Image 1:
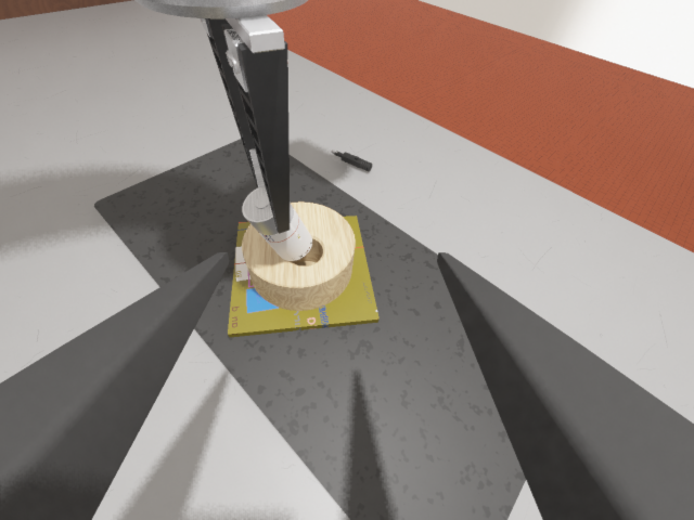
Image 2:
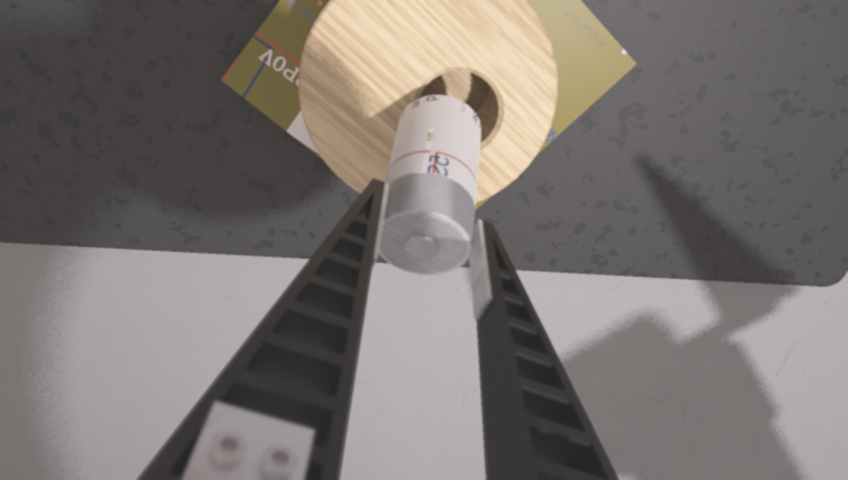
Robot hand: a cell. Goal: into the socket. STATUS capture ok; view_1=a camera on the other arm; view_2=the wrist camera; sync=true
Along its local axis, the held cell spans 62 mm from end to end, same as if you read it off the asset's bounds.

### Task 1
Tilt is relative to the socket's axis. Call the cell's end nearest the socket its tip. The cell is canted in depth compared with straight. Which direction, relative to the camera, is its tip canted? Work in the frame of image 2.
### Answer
Toward the camera
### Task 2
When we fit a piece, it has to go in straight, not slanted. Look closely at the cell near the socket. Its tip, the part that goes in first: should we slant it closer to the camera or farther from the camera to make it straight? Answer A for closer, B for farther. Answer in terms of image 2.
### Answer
B
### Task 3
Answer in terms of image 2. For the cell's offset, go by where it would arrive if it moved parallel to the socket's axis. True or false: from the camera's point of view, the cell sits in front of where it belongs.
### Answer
False
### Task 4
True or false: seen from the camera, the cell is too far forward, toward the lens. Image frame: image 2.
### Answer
False
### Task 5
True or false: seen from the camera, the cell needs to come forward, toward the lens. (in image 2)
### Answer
True
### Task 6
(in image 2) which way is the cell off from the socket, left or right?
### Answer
left
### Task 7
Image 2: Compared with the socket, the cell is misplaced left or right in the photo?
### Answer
Left
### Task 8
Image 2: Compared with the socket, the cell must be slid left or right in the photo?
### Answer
Right
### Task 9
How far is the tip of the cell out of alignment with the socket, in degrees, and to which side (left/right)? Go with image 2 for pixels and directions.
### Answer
9 degrees, right
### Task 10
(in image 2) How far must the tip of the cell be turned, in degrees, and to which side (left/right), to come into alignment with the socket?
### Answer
9 degrees, left
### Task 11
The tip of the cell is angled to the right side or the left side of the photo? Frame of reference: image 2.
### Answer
It is angled to the right side.
